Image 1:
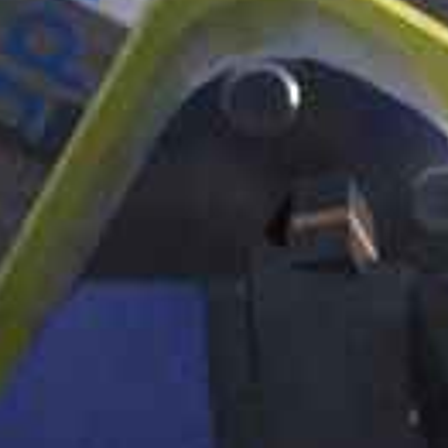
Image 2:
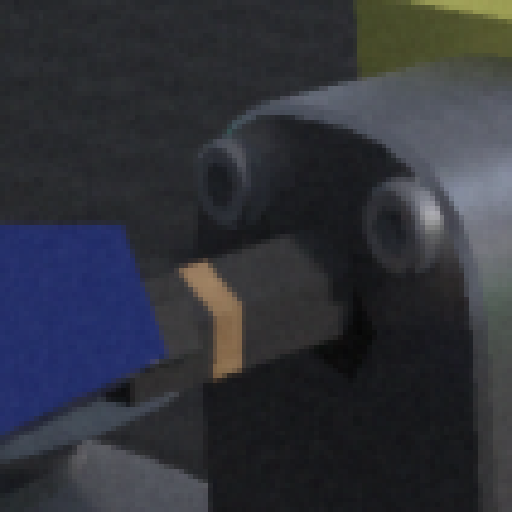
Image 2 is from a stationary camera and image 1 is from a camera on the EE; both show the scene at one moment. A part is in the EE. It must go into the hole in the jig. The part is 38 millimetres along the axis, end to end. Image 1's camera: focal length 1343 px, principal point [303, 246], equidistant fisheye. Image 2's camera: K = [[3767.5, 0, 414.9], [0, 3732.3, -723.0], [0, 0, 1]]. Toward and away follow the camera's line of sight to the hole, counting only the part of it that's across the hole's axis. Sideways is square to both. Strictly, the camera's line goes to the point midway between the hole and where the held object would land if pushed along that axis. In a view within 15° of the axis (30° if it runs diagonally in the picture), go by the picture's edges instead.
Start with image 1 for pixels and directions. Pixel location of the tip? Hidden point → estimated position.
[327, 200]
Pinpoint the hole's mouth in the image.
[309, 227]
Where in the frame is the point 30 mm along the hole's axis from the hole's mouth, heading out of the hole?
[356, 438]
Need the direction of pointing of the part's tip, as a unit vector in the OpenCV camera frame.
[0.01, -0.43, 0.90]
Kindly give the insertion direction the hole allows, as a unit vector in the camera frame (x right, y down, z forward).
[-0.08, -0.41, 0.91]
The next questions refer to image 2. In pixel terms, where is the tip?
[329, 280]
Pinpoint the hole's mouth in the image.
[338, 323]
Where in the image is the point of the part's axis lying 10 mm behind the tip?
[191, 326]
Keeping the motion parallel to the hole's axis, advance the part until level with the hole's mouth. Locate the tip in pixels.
[334, 279]
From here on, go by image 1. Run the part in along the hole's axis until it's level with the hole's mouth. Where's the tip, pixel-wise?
[326, 198]
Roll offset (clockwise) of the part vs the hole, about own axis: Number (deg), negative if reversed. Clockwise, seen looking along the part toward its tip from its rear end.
-24
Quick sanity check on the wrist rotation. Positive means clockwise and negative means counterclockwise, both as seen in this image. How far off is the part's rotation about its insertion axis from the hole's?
-24°
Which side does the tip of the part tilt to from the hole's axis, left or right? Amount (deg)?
right, 6°
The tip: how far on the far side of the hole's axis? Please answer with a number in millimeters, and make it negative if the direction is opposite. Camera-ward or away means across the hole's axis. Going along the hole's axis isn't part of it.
-2.0
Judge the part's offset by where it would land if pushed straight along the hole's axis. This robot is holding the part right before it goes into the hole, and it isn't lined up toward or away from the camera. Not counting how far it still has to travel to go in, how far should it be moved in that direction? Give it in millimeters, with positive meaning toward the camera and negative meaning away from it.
-2.0 mm
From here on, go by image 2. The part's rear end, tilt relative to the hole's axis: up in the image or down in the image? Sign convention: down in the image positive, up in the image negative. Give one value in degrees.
2
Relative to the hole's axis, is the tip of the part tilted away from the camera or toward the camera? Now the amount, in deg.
toward, 5°
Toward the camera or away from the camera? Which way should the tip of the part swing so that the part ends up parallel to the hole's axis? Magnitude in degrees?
away, 5°
